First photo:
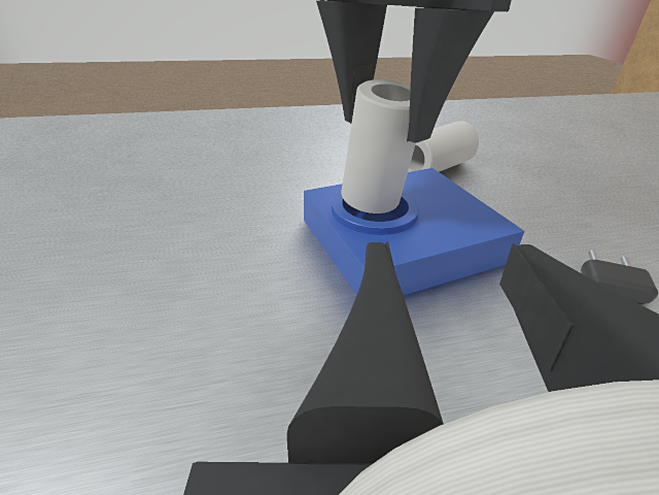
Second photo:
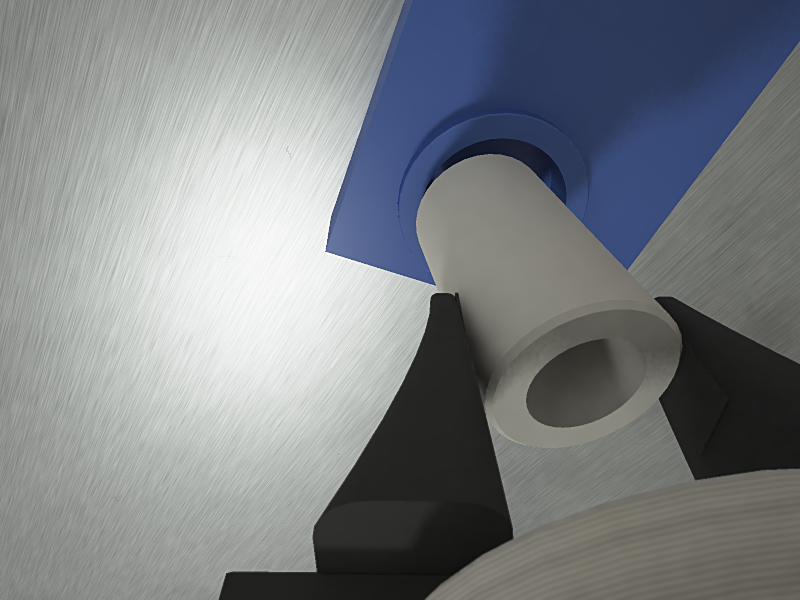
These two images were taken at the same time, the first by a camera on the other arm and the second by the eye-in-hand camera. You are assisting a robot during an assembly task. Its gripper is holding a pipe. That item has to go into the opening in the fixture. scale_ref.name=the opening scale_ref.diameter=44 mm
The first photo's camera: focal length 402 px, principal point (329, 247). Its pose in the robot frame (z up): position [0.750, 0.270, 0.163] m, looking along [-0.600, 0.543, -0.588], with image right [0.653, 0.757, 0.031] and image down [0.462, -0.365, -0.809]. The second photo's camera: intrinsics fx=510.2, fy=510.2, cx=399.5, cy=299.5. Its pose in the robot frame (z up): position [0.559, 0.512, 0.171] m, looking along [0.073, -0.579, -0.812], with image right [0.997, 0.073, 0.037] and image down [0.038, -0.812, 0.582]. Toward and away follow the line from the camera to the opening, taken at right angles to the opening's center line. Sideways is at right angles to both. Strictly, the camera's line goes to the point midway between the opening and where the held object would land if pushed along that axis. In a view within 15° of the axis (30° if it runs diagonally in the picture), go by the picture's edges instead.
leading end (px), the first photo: (370, 195)
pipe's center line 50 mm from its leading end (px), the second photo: (548, 325)
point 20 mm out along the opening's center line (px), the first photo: (378, 176)
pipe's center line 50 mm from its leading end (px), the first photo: (385, 123)
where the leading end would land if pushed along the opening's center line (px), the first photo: (369, 201)
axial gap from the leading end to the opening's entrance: 0.0046 m
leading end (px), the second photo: (480, 218)
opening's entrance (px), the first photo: (375, 203)
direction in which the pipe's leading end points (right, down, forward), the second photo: [-0.17, -0.59, 0.79]
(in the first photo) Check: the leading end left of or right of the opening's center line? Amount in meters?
left, 0.0037 m
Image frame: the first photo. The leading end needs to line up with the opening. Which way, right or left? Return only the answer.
right
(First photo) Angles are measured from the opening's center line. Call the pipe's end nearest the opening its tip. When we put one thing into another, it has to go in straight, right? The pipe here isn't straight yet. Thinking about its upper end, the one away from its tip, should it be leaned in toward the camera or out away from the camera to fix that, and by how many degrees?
Out away from the camera, 6 degrees.
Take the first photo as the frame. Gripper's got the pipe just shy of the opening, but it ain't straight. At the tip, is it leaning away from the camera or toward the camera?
Away
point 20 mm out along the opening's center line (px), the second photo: (507, 243)
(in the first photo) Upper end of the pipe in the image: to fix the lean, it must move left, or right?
left
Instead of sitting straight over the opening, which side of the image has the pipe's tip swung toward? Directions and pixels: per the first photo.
Left
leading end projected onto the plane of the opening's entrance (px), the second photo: (478, 211)
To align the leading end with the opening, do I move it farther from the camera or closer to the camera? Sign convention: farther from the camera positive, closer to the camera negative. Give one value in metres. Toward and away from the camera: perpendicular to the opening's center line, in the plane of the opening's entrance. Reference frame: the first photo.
-0.0026
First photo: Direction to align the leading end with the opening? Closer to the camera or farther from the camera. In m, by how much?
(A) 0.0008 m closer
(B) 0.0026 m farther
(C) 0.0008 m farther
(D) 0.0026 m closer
D
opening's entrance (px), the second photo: (493, 210)
